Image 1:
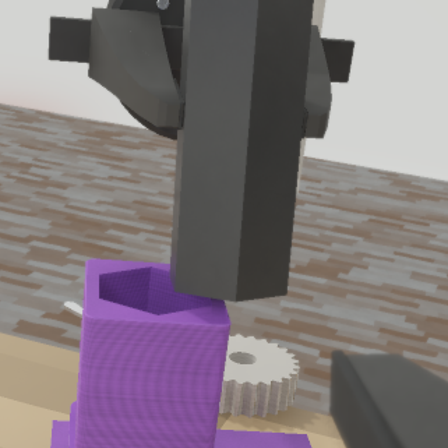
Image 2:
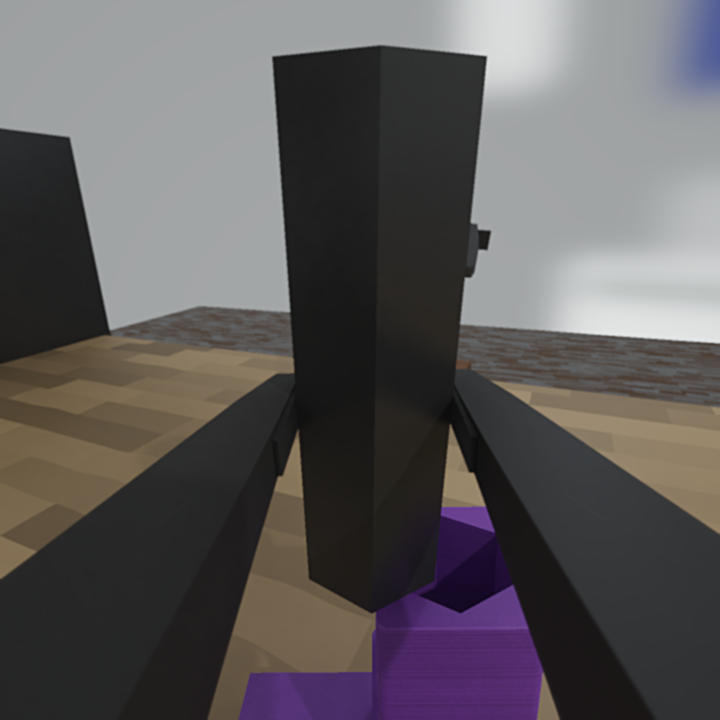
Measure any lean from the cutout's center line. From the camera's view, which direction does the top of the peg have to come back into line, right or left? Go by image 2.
Left
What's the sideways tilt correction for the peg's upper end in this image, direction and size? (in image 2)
Left, 2.6°
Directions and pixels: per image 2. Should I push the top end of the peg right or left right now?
Left
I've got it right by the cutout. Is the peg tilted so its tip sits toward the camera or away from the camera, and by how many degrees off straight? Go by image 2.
Tip away from the camera, 7.6°
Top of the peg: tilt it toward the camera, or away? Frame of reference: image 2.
Away
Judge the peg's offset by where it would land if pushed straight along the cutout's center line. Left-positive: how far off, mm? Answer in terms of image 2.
22.5 mm
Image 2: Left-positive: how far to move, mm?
-22.5 mm
